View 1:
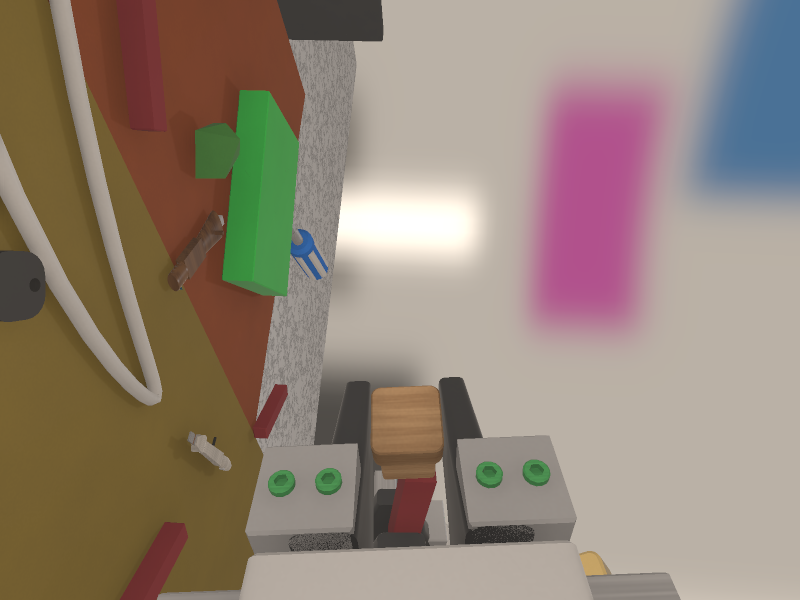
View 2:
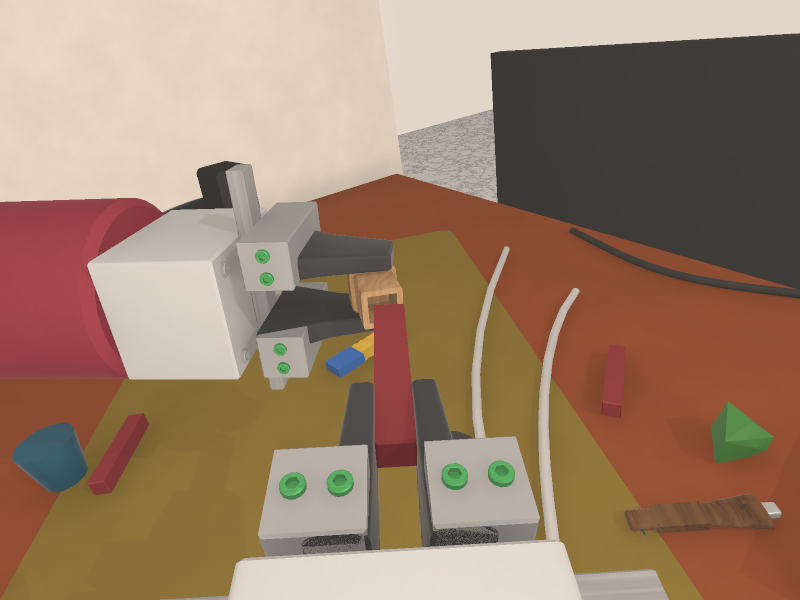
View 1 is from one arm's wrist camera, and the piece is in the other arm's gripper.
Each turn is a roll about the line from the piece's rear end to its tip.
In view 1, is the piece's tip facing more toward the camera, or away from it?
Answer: Toward
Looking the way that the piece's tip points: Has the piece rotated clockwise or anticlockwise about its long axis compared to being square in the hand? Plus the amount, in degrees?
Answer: 0°
